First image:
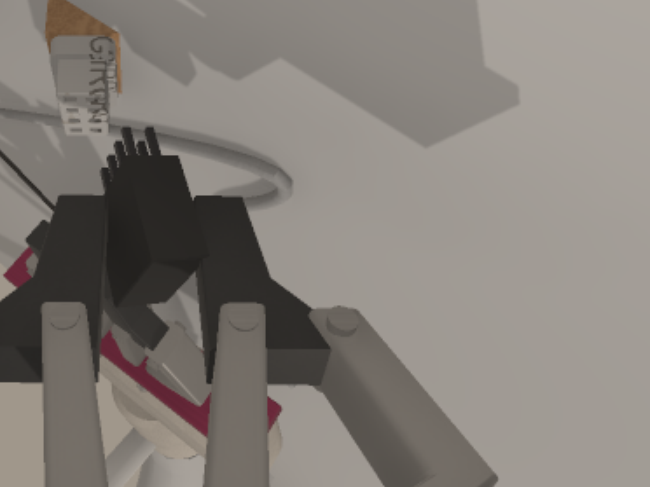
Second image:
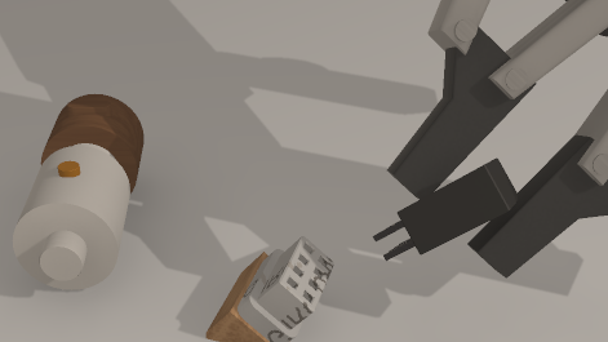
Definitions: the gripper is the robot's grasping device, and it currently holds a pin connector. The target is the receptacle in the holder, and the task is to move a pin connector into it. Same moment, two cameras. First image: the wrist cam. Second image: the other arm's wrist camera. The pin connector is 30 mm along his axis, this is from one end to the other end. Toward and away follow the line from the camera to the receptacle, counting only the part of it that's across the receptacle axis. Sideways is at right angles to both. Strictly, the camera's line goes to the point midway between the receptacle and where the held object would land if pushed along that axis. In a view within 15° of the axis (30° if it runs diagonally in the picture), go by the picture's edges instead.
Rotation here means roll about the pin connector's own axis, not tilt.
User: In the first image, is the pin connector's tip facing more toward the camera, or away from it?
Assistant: away

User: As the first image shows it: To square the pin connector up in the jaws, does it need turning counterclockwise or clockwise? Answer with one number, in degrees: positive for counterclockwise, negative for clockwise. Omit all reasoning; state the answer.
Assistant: 19
